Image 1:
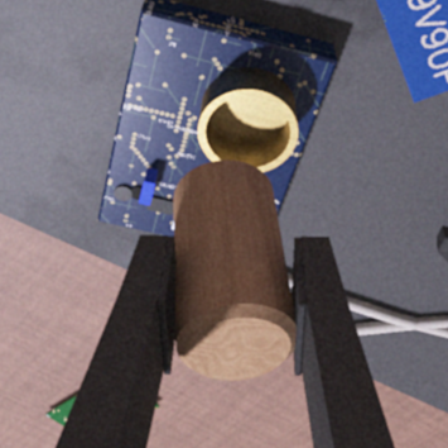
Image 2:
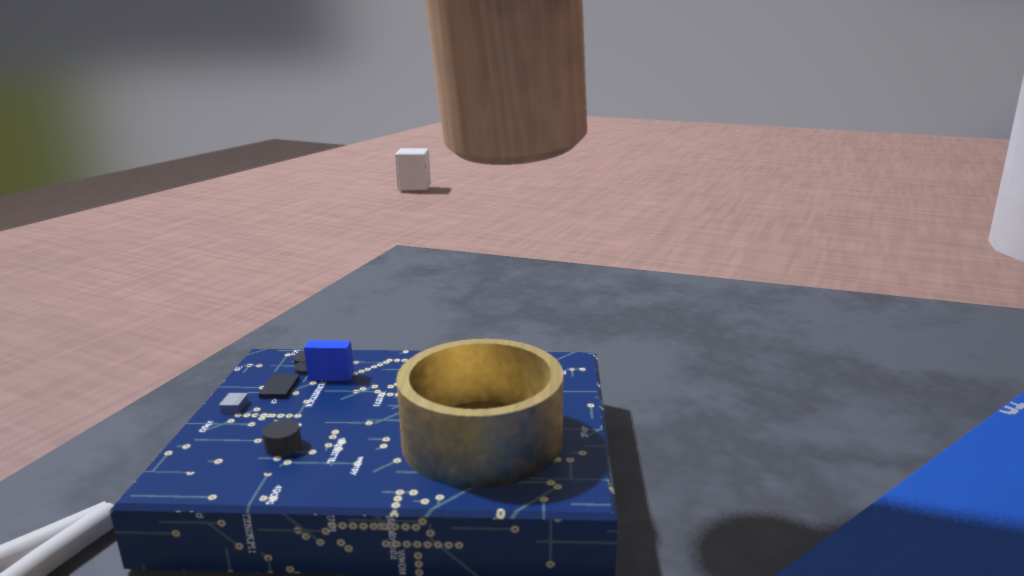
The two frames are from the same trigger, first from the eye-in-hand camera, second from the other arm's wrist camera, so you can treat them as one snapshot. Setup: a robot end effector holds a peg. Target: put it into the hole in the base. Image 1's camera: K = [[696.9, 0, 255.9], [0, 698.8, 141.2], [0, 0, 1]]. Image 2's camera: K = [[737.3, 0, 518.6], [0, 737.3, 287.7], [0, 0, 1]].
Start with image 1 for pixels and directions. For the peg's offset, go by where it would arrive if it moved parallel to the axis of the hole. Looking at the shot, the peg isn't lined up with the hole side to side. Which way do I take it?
Right
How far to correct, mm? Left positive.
-6.4 mm
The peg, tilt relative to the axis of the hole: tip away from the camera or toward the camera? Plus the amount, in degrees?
Toward, 5.3°
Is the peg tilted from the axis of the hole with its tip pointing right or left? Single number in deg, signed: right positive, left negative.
-6.3
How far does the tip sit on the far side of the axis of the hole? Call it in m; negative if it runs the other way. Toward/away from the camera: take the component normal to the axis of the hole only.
-0.0088
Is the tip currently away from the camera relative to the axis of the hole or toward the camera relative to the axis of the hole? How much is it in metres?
Toward, 0.0088 m
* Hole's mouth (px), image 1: (247, 133)
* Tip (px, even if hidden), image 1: (223, 192)
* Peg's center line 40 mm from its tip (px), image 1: (235, 317)
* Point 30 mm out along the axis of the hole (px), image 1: (246, 190)
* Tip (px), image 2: (516, 145)
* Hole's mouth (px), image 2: (480, 373)
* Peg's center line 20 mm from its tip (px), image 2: (506, 32)
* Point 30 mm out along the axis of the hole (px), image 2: (475, 224)
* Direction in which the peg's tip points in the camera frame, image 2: [0.08, 0.88, 0.47]
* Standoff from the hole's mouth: 0.0429 m
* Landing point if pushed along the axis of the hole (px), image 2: (518, 355)
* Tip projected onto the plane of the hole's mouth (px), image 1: (228, 109)
